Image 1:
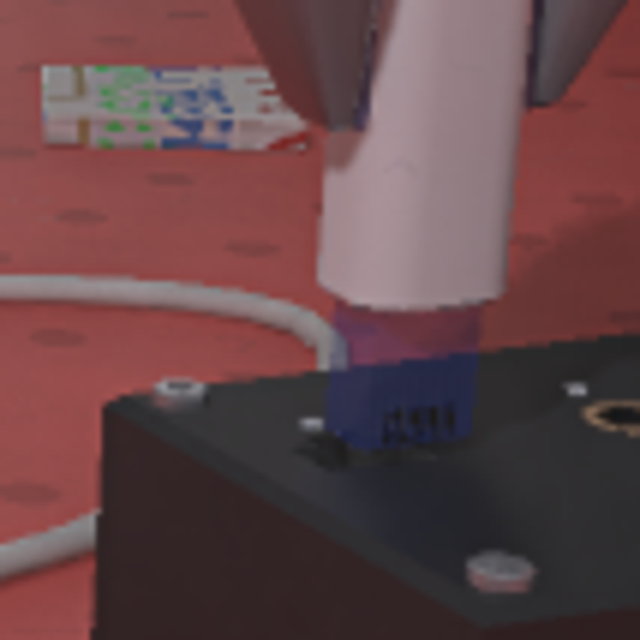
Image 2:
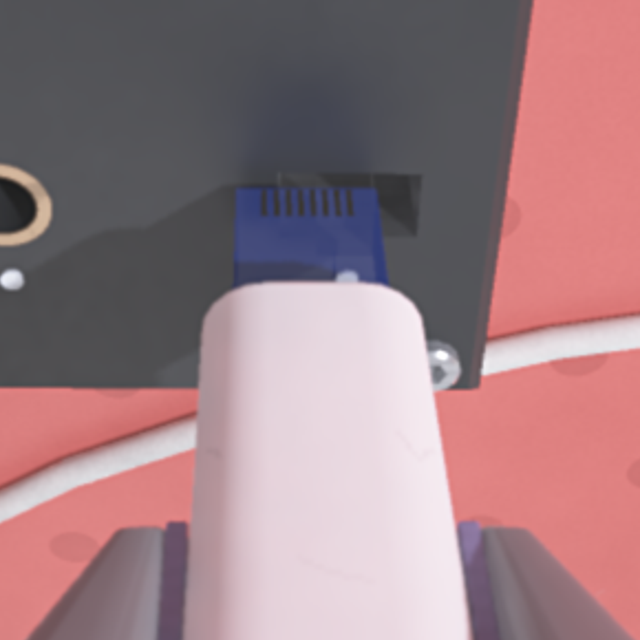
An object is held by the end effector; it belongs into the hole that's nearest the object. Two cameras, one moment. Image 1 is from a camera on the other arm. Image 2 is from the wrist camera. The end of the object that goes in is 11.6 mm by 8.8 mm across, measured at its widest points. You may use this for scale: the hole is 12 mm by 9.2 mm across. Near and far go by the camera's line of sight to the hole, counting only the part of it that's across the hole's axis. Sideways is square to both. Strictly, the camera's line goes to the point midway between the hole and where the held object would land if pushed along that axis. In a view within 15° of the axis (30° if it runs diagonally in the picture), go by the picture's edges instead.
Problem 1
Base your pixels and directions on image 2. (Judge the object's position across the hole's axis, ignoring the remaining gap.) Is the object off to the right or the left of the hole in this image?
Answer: The left
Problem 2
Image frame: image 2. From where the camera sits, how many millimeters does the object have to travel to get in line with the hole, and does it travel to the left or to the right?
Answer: 3.8 mm, to the right
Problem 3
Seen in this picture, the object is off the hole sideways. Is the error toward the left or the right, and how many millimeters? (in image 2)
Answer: Toward the left, 3.8 mm
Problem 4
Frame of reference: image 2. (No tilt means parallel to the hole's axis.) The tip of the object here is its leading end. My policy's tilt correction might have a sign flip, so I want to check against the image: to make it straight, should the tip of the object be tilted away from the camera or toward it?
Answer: The tip should be tilted toward the camera.
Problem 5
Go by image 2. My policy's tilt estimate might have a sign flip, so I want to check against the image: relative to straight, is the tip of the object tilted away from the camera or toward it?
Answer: The tip is tilted away from the camera.
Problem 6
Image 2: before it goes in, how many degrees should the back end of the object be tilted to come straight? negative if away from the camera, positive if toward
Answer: -1.8°
